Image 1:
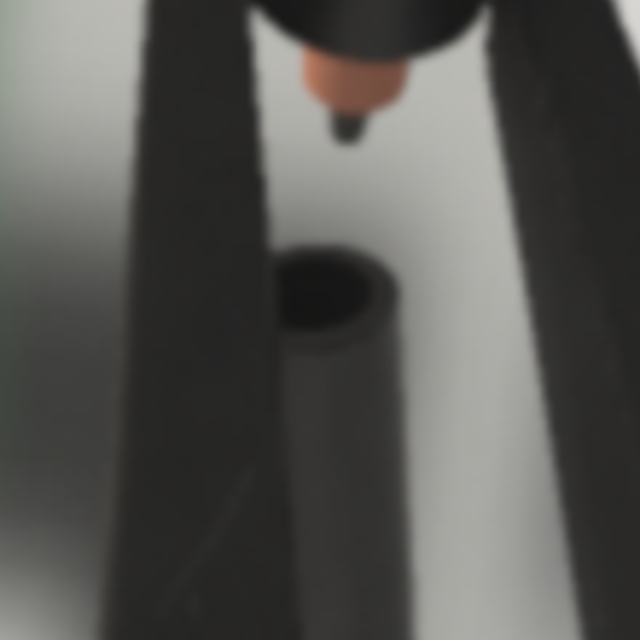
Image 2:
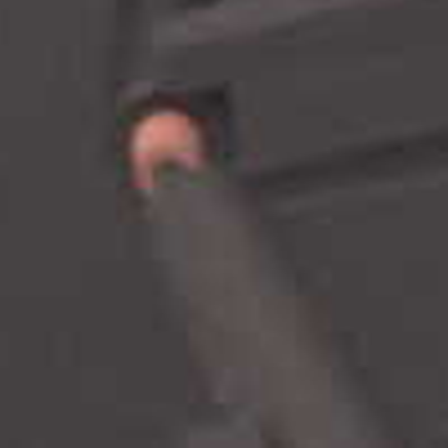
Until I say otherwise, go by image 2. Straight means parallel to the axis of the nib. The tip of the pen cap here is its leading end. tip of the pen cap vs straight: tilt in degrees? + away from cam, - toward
-5°

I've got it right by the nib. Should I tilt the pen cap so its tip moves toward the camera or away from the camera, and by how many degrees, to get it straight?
Tip away from the camera, 5°

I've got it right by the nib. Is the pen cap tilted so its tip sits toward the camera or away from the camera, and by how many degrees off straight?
Tip toward the camera, 5°

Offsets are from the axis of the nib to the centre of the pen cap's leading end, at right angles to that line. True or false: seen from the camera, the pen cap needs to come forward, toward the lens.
False

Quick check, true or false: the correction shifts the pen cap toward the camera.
False

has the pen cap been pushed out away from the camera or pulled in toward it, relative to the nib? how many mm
pulled in toward the camera, 2.2 mm

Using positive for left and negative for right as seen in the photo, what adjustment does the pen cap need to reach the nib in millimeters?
+3.3 mm

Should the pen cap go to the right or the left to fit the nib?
It should go to the left.

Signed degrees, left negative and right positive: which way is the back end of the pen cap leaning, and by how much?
+14°

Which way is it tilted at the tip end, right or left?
left
